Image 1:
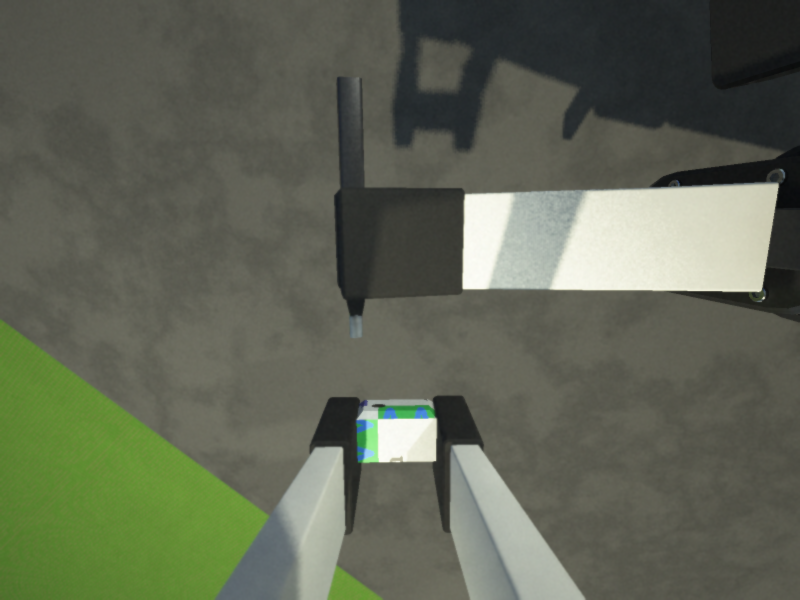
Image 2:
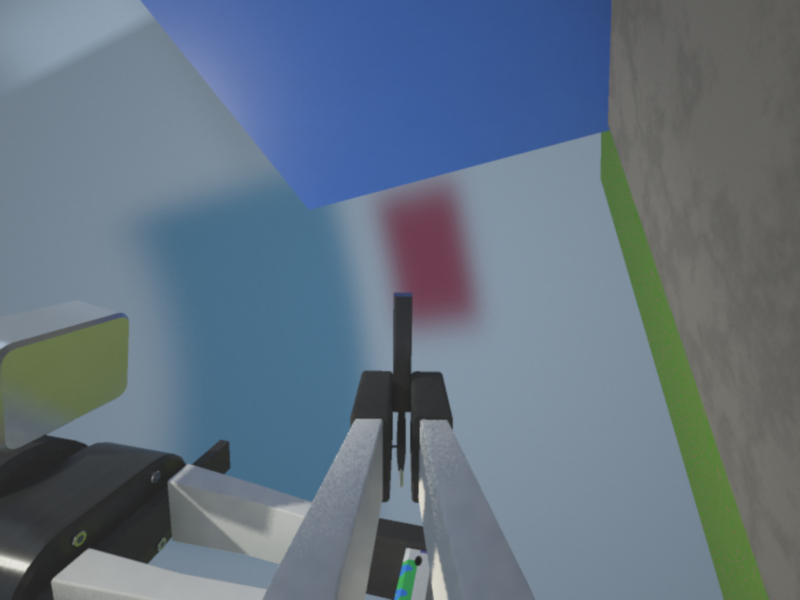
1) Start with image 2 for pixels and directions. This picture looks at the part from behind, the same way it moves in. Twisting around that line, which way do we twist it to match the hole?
Clockwise.
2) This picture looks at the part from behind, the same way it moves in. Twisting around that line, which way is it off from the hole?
Counterclockwise.
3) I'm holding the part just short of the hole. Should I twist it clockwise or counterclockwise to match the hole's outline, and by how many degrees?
Clockwise, 11 degrees.
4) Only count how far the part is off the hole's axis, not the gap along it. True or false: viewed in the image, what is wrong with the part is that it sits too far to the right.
False
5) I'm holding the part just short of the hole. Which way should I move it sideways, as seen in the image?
Right.
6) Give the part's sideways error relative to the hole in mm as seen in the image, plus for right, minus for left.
-6.5 mm
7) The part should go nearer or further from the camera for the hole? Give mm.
Nearer, 6.6 mm.
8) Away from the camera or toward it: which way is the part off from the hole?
away
